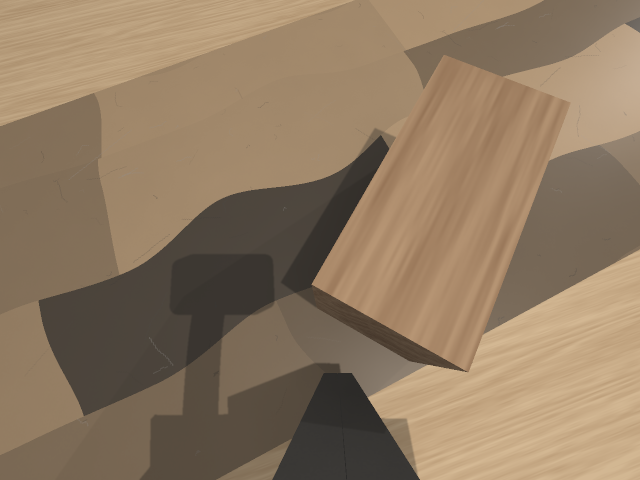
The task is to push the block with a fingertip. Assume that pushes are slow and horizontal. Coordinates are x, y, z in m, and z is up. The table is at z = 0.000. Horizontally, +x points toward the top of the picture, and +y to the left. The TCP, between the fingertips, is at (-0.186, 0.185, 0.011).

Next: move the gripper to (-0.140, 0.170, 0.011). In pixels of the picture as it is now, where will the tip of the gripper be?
(367, 275)

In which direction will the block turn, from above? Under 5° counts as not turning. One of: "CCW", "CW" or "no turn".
CW
